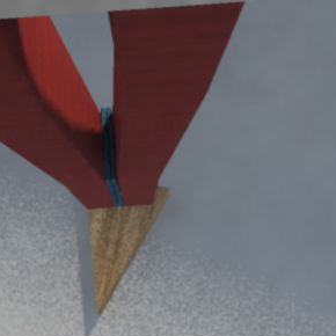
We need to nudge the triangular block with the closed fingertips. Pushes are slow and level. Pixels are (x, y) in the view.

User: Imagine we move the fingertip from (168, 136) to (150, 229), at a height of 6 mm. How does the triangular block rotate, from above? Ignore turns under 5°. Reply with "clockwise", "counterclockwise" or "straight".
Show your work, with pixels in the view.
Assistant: In the view, it goes mostly down.
The center of mass is at (118, 226).
The push's line passes right of the center of mass.
Pushing down, right of the center of mass, turns it clockwise.
Answer: clockwise
